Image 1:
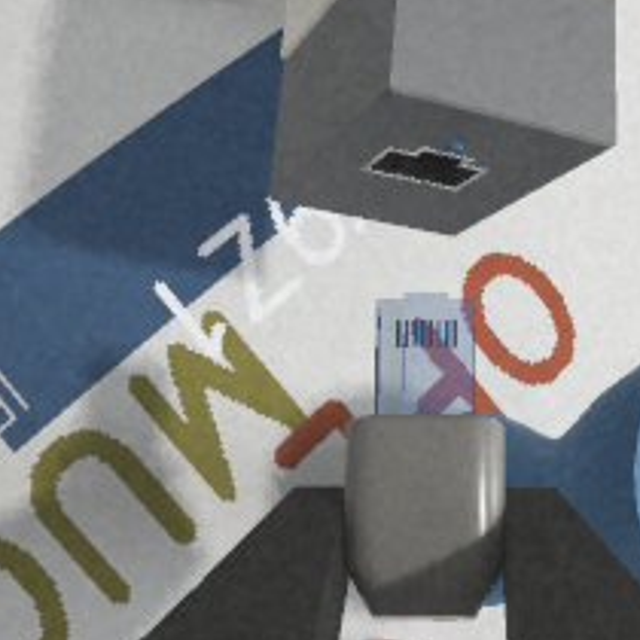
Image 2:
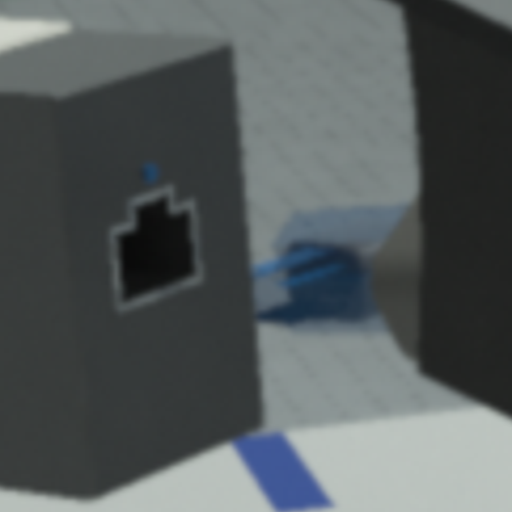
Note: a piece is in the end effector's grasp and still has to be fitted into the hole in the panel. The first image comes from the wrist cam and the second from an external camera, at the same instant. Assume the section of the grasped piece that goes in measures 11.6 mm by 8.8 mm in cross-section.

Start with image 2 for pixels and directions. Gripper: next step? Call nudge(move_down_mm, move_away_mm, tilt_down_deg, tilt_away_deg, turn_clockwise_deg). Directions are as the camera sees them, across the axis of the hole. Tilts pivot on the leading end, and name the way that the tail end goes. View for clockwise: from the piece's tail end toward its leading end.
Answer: nudge(-0.1, -1.8, 6, 2, 27)
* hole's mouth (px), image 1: (423, 169)
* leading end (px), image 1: (426, 307)
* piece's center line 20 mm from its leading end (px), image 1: (424, 469)
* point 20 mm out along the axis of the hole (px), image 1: (414, 325)
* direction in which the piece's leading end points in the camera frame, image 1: [0.00, -0.94, 0.34]
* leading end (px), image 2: (303, 271)
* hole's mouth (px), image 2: (156, 255)
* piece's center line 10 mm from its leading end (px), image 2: (384, 268)
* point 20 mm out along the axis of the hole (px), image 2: (314, 270)
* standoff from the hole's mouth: 17.3 mm
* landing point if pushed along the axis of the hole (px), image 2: (166, 258)
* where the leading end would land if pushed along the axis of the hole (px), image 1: (433, 174)
